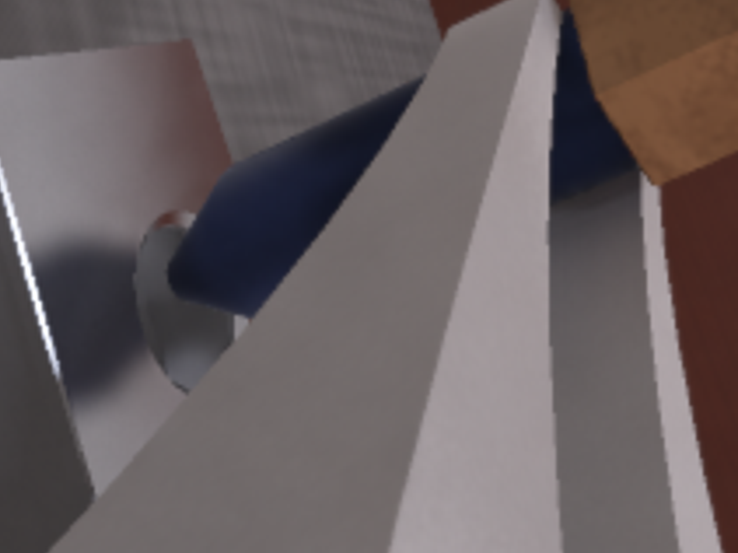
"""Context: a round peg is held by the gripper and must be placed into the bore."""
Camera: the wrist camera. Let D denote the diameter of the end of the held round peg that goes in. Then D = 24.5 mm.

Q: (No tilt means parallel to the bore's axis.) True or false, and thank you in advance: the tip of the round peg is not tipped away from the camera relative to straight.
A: False
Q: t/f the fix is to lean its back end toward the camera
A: false
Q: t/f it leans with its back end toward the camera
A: true
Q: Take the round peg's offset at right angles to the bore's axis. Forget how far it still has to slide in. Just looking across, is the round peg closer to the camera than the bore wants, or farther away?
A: closer
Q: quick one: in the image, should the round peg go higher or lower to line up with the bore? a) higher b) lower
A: b
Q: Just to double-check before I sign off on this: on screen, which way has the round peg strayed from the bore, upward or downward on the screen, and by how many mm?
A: Upward, 4 mm
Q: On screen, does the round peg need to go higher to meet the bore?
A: No
